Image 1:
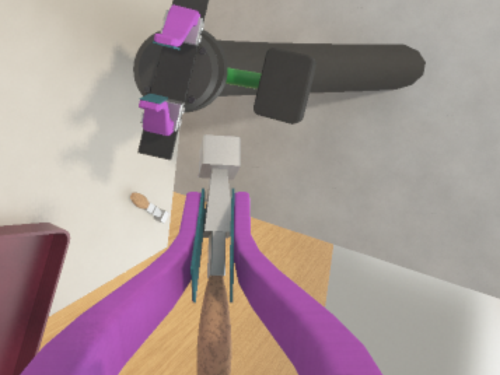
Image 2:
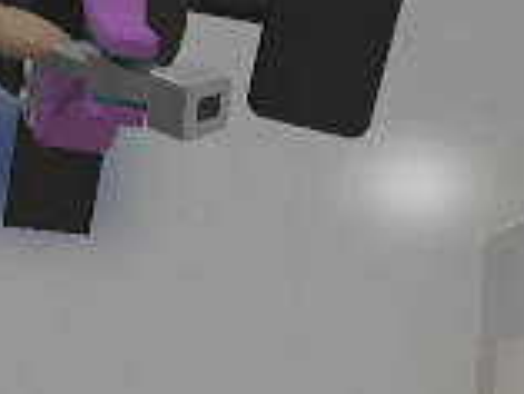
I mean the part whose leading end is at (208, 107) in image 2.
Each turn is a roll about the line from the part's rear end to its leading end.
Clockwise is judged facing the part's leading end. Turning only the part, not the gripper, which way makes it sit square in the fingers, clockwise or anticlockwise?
clockwise
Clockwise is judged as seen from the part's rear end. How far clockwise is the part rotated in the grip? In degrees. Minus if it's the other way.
+9.8
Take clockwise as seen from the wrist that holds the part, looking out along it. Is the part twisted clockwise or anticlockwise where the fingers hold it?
clockwise
